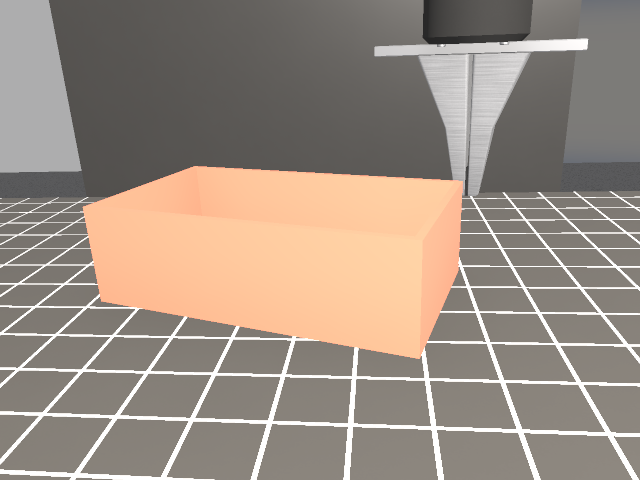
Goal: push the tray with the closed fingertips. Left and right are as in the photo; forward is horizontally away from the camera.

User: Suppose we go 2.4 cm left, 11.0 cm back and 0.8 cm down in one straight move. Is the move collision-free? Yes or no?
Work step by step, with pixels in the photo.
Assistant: Path of the gripper's tip: (466, 194) to (474, 281)
Height above the table: 3.9 cm to 3.0 cm
After 2.7 cm, a finger hits the tray at (462, 181).
Answer: No
